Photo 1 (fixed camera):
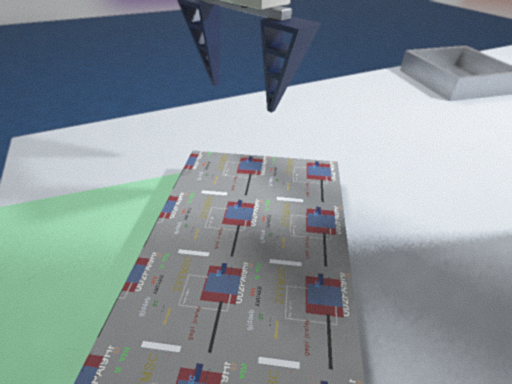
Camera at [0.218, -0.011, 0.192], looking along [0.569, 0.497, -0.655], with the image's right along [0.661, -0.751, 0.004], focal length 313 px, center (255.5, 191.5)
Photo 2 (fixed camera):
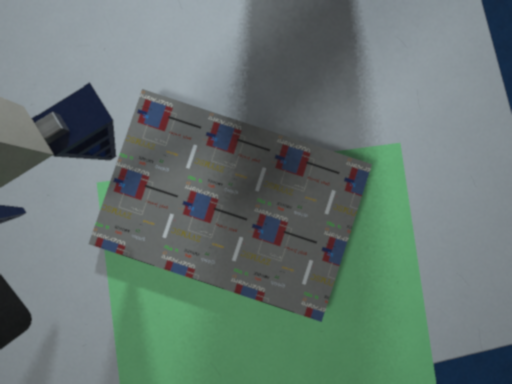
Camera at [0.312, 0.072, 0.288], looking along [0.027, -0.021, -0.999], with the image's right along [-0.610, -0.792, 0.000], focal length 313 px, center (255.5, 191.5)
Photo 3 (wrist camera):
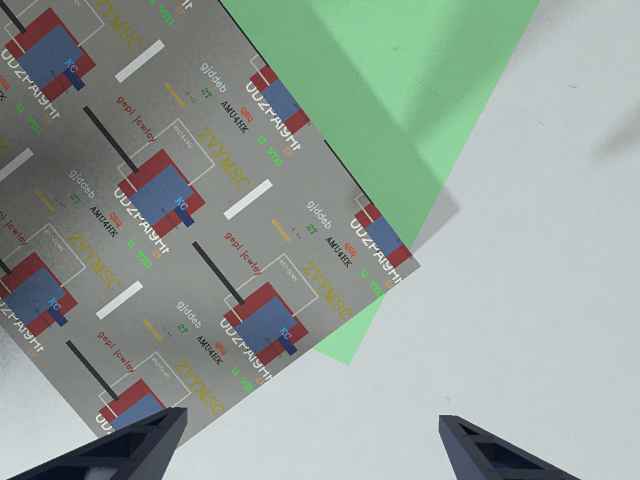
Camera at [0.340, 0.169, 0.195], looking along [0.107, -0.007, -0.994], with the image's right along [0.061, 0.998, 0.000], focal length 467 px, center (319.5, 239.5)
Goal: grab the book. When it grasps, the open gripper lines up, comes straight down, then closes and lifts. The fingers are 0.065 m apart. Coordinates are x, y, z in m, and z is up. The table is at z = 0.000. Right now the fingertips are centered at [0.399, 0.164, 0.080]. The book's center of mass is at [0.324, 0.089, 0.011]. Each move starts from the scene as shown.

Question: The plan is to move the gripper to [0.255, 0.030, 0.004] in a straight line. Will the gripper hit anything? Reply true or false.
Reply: true

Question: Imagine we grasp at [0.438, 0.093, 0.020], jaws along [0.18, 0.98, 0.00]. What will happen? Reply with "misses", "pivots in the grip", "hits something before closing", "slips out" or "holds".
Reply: slips out

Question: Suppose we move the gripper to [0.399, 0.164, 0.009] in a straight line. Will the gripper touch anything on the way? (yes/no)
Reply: yes

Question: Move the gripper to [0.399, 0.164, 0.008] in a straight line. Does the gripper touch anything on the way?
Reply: Yes.
